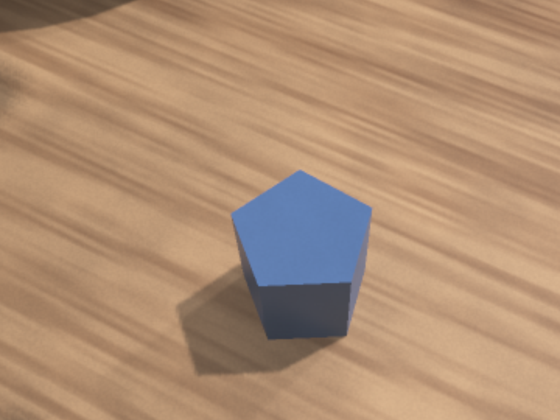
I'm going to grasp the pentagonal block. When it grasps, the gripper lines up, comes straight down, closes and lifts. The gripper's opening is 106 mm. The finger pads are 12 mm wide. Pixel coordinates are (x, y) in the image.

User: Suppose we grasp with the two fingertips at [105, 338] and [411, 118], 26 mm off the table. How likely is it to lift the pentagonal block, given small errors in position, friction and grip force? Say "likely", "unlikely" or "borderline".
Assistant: likely
